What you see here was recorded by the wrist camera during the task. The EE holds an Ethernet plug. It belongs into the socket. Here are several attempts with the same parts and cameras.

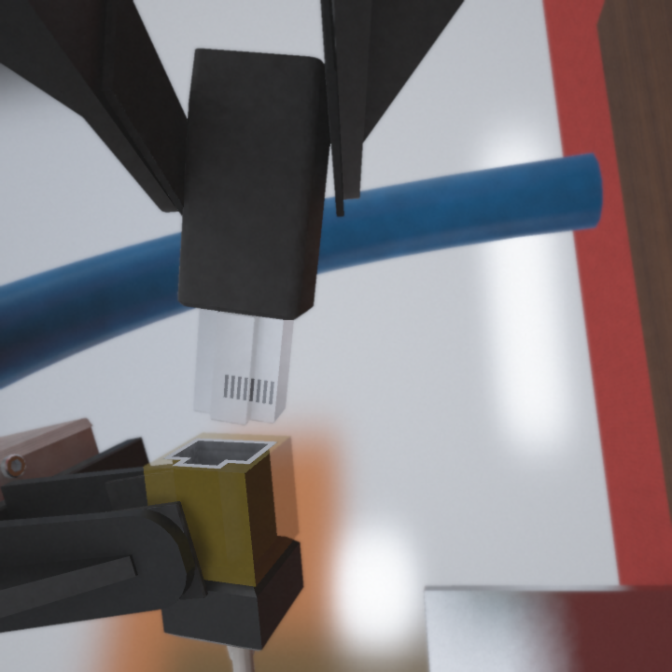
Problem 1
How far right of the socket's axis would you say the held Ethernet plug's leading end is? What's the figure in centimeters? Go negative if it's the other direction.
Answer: 0.3
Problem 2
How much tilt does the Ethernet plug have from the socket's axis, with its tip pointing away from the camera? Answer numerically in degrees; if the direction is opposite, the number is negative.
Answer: 5
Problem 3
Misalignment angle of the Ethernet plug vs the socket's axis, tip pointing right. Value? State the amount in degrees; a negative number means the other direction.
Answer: -9
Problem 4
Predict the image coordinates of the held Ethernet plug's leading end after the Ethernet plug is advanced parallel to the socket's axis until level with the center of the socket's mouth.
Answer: [244, 452]

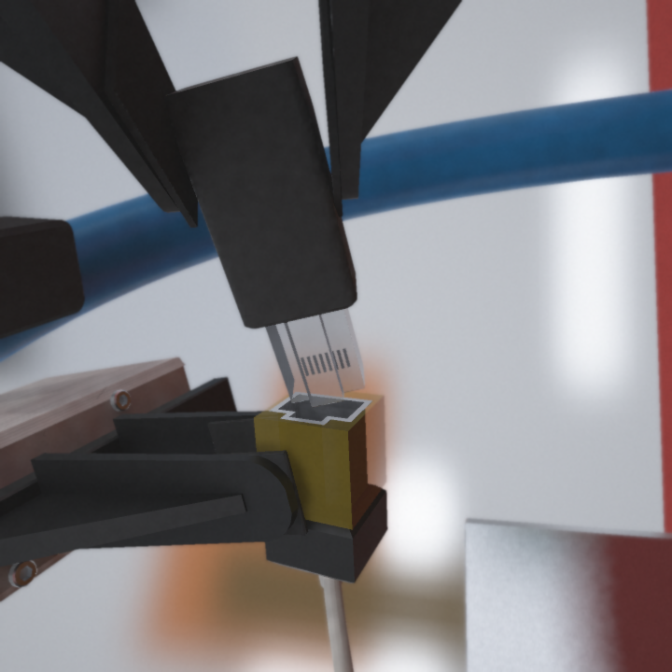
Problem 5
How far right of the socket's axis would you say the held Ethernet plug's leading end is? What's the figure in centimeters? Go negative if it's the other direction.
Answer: 0.1
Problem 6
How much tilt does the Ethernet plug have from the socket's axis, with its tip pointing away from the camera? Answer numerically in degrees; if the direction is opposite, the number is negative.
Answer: 13
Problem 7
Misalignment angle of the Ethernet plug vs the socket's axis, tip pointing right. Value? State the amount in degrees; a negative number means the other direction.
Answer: 12
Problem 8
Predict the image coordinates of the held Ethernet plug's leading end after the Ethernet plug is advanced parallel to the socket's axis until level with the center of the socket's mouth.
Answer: [330, 406]

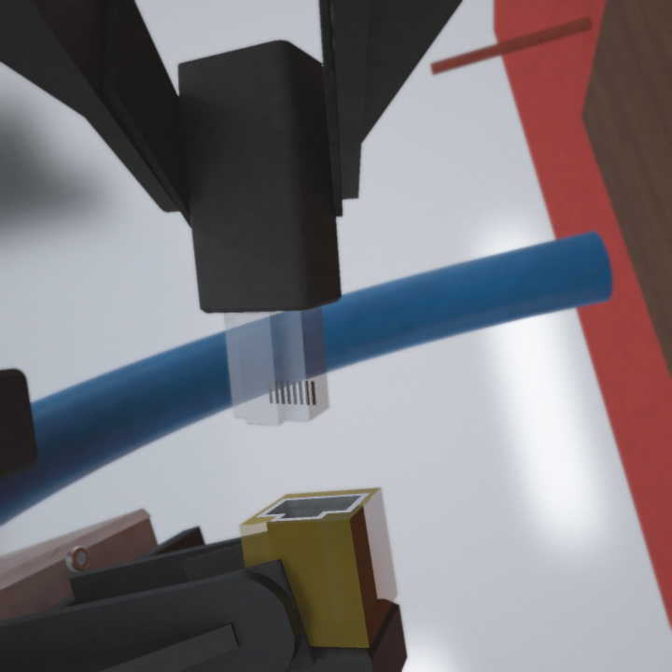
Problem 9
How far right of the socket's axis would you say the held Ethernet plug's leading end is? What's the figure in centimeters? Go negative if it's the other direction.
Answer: -0.3
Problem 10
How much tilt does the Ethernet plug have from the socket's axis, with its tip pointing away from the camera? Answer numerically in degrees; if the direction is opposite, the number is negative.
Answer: 11
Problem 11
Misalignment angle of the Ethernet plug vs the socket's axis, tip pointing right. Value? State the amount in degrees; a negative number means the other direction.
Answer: -4
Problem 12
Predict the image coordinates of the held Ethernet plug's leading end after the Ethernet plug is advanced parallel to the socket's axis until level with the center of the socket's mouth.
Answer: [296, 512]

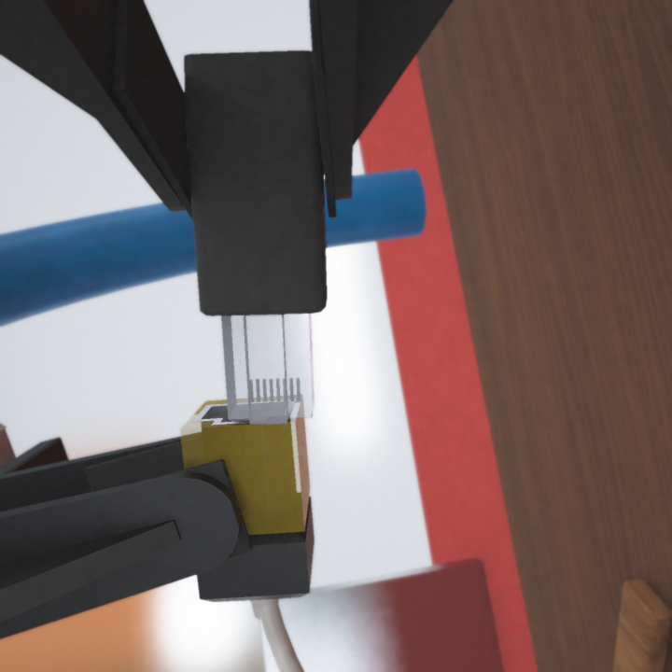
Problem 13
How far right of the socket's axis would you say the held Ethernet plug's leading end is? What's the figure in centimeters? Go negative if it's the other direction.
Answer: 0.4
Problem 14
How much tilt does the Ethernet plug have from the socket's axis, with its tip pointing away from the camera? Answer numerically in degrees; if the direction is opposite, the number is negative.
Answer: 4
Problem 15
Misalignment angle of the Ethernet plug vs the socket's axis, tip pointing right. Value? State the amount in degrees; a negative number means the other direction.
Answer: -2
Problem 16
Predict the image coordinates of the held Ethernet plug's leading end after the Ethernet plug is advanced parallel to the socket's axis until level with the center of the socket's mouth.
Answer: [273, 415]

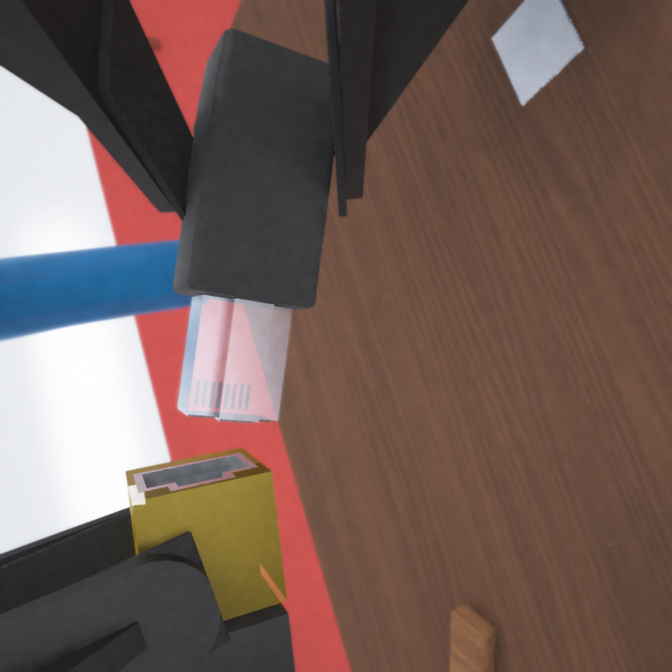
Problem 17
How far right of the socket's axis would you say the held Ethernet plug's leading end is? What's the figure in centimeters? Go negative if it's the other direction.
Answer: 0.5
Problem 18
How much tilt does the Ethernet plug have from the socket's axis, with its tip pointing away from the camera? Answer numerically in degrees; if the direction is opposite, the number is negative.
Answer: -2
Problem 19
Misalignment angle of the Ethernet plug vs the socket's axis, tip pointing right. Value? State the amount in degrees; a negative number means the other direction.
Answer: -14
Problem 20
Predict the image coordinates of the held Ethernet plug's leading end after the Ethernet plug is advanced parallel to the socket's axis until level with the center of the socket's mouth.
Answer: [232, 462]
